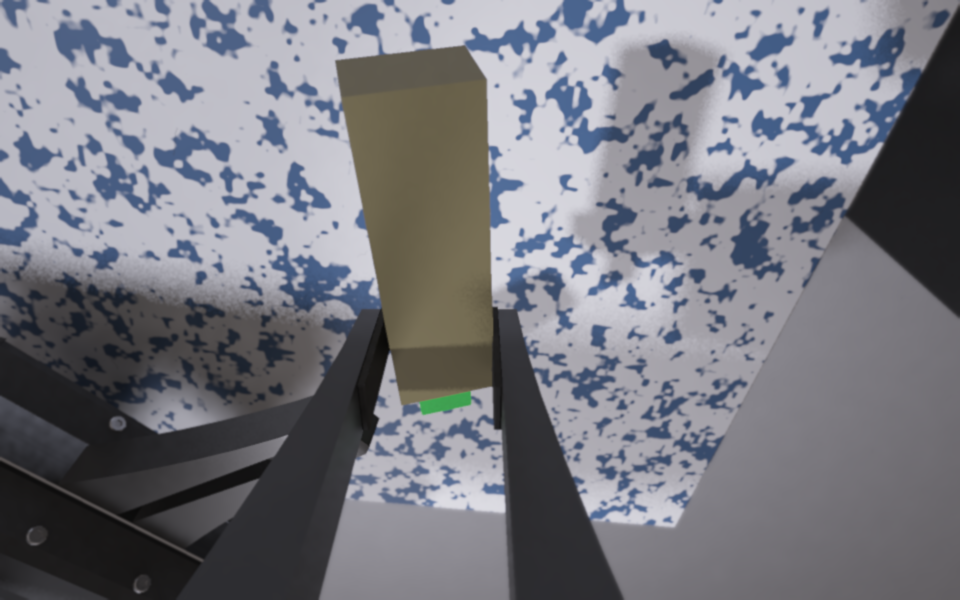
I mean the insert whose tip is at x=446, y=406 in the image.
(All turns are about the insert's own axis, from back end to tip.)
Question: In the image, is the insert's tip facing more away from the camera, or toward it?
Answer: away
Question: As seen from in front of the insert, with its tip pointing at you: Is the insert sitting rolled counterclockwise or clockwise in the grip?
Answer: clockwise
